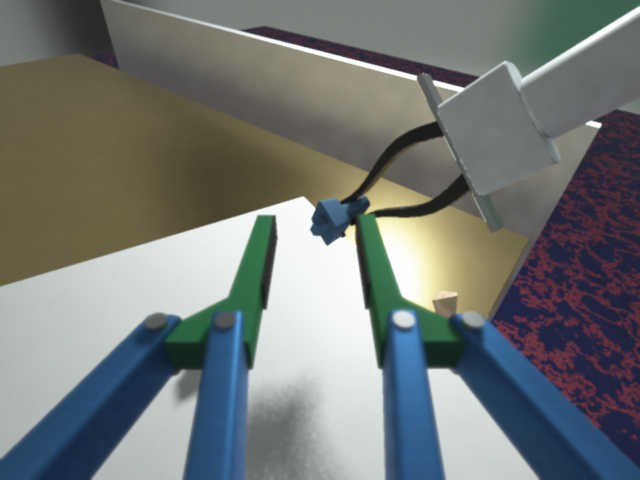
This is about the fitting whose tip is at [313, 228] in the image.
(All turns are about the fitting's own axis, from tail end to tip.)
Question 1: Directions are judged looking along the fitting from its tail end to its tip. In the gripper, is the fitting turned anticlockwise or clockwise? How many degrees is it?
Clockwise, 14°

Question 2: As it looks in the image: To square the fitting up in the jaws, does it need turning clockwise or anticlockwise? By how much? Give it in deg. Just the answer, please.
Clockwise, 14°

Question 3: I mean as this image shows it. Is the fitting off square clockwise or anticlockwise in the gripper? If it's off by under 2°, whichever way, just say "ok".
Anticlockwise

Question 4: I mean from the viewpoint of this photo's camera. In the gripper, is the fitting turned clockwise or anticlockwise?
Anticlockwise
